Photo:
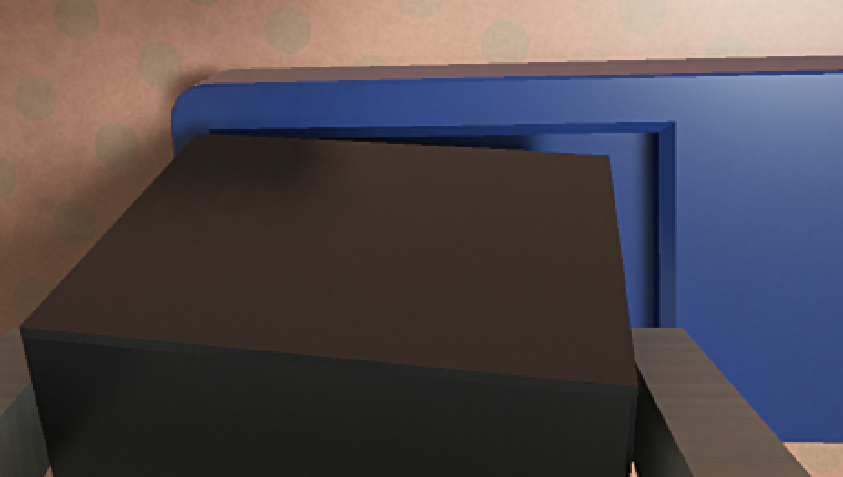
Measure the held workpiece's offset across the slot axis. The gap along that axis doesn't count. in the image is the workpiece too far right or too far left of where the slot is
too far left

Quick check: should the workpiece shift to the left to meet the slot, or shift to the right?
It should shift to the right.

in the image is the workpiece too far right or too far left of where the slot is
too far left

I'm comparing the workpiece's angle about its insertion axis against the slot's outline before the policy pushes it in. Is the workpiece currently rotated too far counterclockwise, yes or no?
No.

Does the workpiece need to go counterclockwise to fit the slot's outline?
Yes

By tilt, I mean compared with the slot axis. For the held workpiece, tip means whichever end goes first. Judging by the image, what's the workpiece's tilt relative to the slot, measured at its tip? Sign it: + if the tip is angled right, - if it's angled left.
3°

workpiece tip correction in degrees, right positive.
-3

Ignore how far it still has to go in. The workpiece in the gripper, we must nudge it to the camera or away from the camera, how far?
Away from the camera, 5 mm.

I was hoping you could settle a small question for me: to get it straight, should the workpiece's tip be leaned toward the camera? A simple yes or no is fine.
No

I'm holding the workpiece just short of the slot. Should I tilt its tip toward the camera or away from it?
Away from the camera.

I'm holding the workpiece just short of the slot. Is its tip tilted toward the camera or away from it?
Toward the camera.
